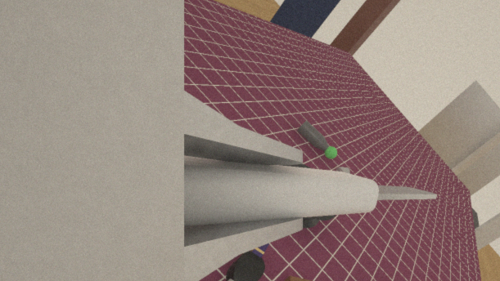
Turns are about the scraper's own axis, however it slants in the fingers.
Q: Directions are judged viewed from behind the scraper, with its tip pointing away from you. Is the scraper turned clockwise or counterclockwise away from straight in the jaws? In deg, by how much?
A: 13 degrees clockwise
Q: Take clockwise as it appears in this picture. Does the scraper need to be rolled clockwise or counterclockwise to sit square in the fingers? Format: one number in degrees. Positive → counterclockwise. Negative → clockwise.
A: 13
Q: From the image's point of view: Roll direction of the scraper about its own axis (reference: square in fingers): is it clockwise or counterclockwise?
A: Clockwise
